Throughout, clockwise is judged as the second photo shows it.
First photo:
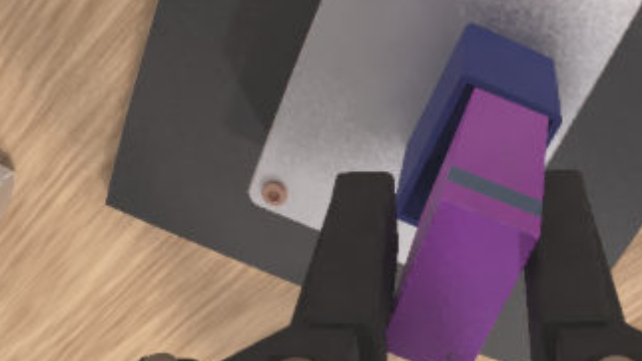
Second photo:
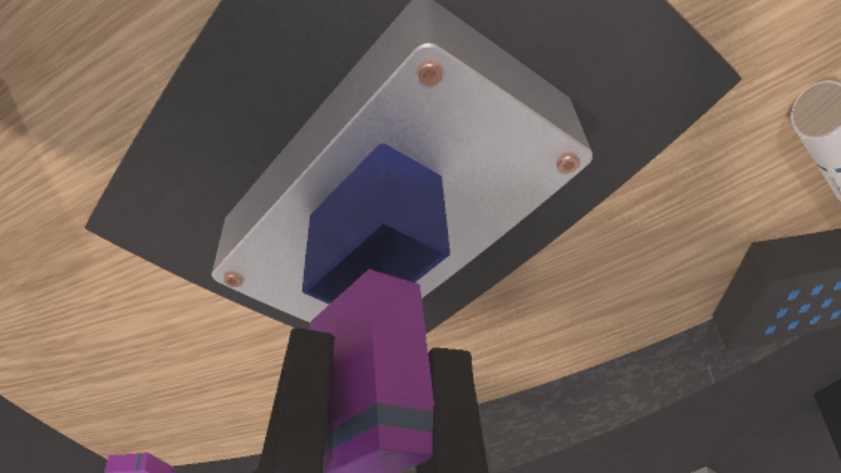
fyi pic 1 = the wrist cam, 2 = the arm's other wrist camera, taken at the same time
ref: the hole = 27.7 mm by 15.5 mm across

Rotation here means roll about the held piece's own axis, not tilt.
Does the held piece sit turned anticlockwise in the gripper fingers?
no
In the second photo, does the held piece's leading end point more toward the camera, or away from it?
away
